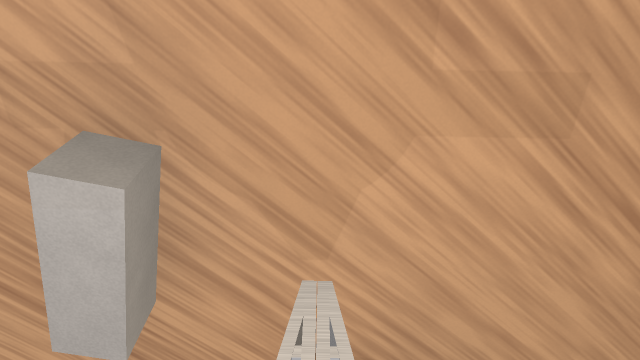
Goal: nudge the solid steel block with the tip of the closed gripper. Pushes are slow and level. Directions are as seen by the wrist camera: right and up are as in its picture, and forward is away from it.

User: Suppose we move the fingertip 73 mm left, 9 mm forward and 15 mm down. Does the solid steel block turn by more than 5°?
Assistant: Yes

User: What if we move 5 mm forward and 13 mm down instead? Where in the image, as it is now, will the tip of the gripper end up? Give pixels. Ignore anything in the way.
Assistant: (316, 342)
